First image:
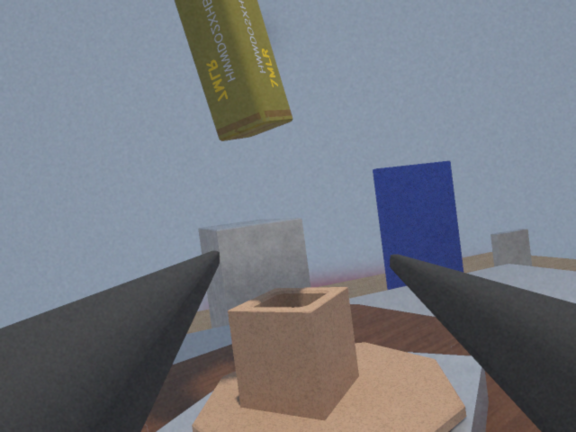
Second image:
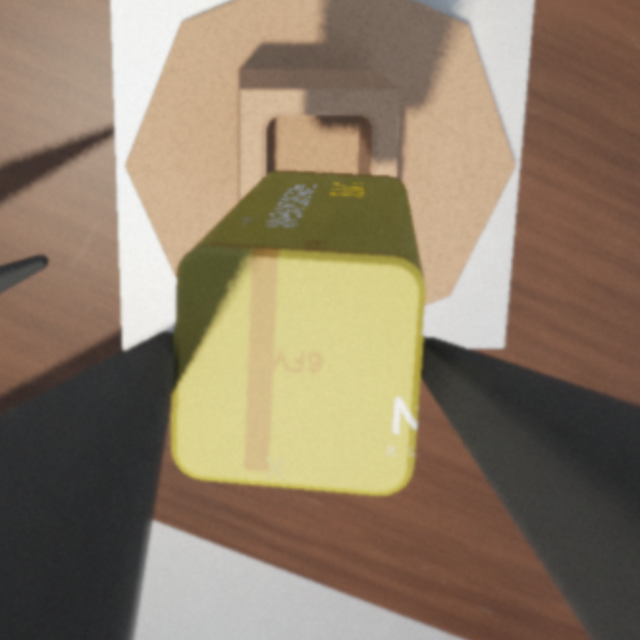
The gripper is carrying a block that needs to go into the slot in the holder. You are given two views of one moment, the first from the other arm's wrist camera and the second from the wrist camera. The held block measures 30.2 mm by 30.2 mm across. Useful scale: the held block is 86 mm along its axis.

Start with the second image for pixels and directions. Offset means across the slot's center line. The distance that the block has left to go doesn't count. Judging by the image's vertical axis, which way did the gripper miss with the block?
Up

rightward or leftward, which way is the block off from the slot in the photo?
leftward

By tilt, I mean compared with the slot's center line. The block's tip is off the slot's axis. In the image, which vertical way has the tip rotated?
Down

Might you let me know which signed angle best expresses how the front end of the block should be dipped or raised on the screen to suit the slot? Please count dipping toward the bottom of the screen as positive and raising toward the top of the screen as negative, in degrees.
-6°

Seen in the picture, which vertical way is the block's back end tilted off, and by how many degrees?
Up, 6°

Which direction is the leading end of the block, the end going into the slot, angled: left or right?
right

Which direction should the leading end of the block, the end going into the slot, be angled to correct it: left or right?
left
